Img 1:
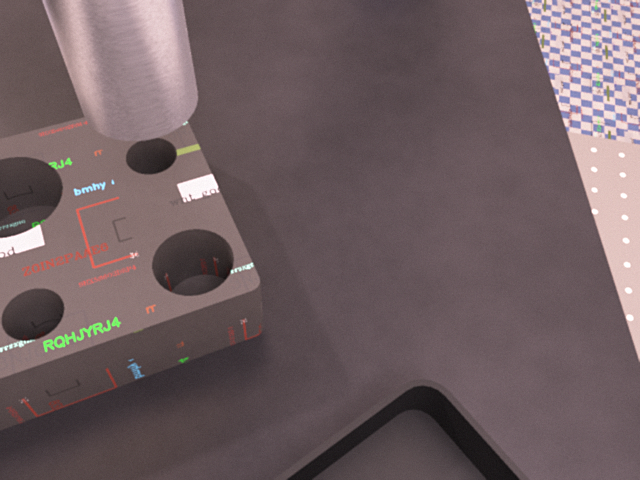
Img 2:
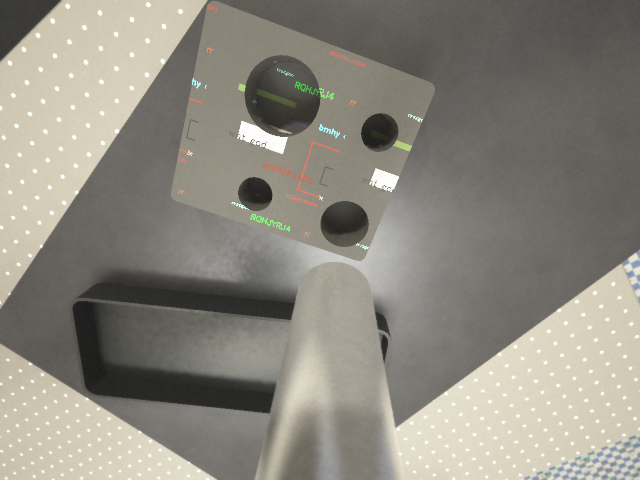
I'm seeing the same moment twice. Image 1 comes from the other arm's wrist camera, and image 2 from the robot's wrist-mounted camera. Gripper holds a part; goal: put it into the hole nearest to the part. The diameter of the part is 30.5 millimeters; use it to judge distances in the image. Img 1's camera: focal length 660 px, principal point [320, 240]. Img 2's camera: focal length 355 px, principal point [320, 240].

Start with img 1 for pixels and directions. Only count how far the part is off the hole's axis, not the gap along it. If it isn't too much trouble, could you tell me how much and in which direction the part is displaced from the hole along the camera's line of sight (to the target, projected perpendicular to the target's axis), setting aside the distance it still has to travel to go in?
6 mm toward the camera
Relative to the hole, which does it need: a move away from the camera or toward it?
away
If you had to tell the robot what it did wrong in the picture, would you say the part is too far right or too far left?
I'd say it's too far left.
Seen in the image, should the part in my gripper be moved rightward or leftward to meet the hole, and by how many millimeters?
Rightward, 5 mm
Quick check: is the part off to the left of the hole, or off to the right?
It's off to the left.
